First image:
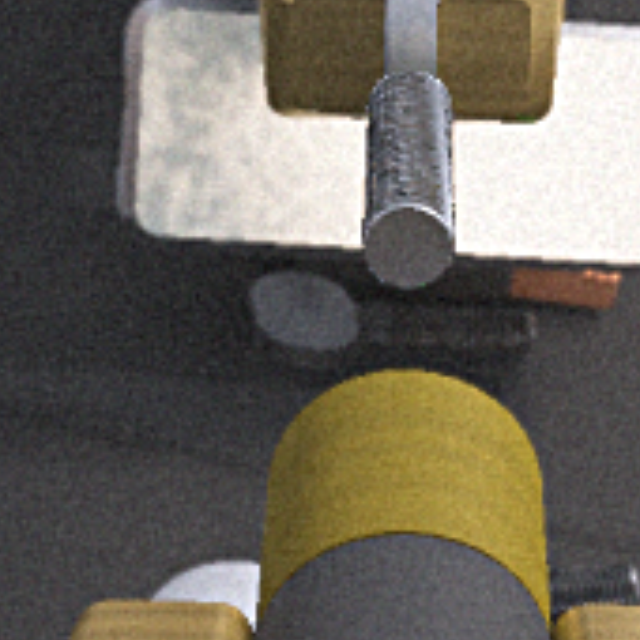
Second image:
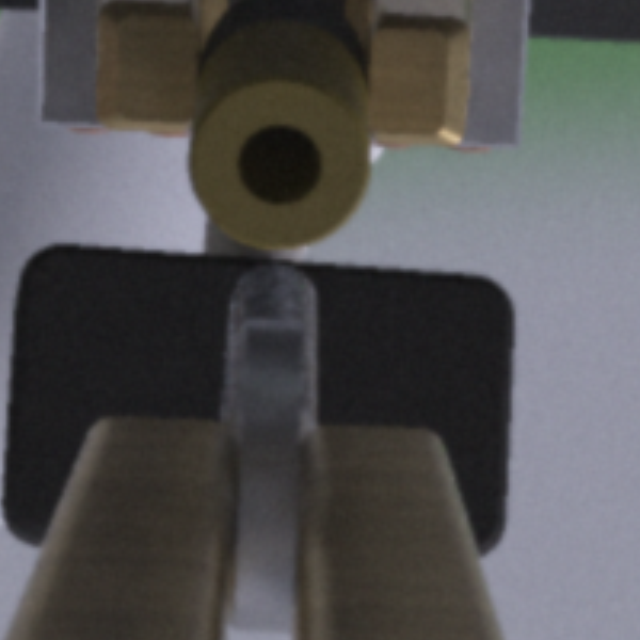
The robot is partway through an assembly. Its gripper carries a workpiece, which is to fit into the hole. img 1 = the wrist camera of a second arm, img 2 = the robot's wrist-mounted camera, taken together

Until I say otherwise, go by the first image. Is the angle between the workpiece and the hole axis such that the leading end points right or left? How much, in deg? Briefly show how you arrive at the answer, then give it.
Leading end at [408, 247]
30 mm back along its center line: [410, 46]
If it were straight, that would be at [411, 46]
The difference has a component of 0.4 px left
At about 16.55 px/mm, that's 0.4 / 16.55 = 0.0 mm
Its back end leans asin(0.0 / 30) = 0° that way
Answer: 0 deg

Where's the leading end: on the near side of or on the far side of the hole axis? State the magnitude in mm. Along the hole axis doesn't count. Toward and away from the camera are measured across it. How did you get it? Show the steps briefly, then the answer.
Leading end at [408, 247], hole at [405, 488]
Gap along the axis ≈ 26.8 mm
Pushed straight in, it lands at [405, 488]
Its miss has a component of 0.3 px to the near side
Scale that way ≈ 19.48 px/mm
Offset = 0.3 / 19.48 = 0.0 mm
Answer: 0.0 mm

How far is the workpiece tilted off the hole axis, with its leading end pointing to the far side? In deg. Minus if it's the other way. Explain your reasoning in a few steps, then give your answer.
Leading end at [408, 247]
30 mm back along its center line: [410, 46]
If it were straight, that would be at [411, 46]
The difference has a component of 0.0 px to the near side
At about 15.56 px/mm, that's 0.0 / 15.56 = 0.0 mm
Its back end leans asin(0.0 / 30) = 0° that way
Answer: 0

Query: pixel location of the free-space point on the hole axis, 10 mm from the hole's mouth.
[406, 390]

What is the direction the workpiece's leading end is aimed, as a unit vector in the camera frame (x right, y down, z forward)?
[0.09, 0.47, -0.88]

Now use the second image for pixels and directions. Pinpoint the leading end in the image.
[273, 302]

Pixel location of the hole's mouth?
[279, 165]

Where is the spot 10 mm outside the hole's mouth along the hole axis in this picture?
[277, 211]

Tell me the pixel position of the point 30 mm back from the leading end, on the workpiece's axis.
[264, 517]

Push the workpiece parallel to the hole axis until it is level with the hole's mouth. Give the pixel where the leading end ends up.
[279, 165]
